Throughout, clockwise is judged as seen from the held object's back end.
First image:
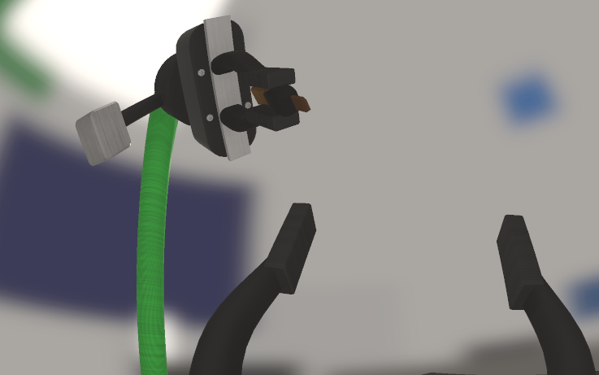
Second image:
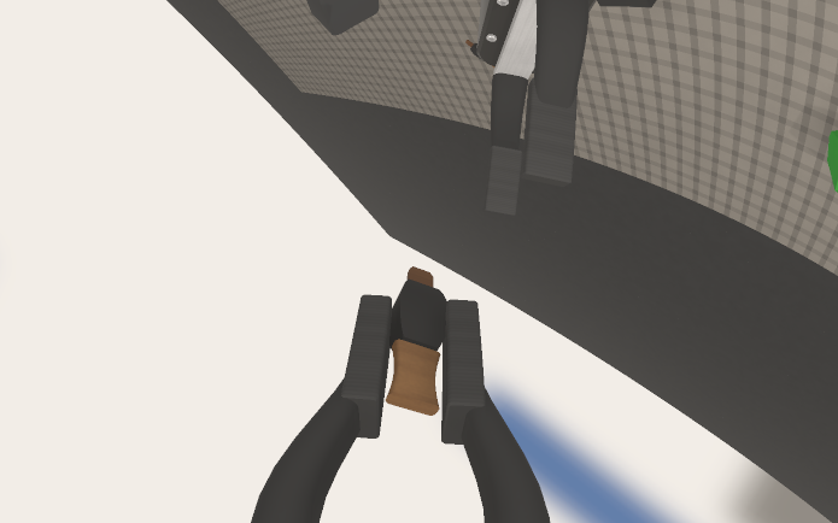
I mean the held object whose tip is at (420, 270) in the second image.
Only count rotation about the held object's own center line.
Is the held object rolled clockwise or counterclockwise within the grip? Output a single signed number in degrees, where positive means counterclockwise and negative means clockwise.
-20
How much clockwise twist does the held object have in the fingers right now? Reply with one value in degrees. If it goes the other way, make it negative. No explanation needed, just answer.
20
